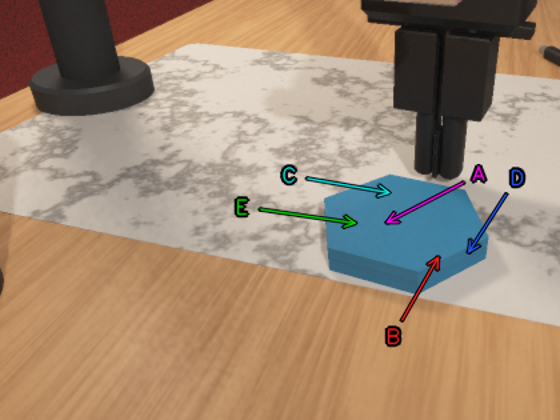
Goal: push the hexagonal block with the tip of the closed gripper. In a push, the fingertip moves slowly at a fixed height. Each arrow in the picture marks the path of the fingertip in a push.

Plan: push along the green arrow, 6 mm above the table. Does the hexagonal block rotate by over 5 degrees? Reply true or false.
false
